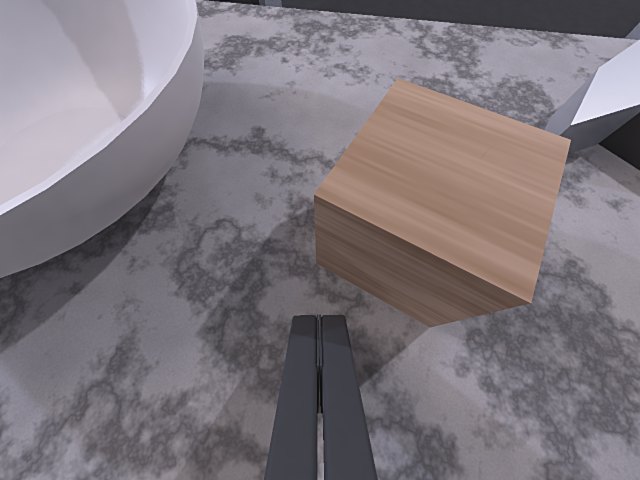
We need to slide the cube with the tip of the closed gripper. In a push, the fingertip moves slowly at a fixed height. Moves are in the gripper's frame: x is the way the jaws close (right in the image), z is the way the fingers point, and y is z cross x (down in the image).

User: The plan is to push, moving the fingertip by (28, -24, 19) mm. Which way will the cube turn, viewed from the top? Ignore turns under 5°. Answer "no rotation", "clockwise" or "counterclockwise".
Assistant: no rotation
